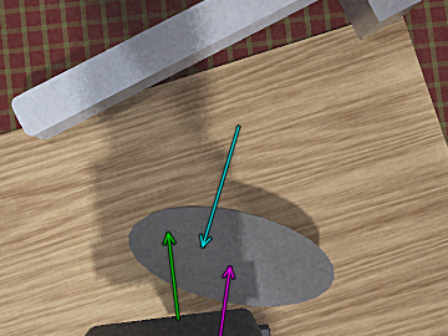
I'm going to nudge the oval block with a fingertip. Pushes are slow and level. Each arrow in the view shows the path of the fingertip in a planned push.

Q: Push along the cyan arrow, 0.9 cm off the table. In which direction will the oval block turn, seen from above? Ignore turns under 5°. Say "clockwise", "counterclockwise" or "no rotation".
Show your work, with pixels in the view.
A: The push goes from (238, 126) to (202, 246).
In the view, it goes mostly down.
The center of mass is at (229, 253).
The push's line passes left of the center of mass.
Pushing down, left of the center of mass, turns it counterclockwise.
Answer: counterclockwise
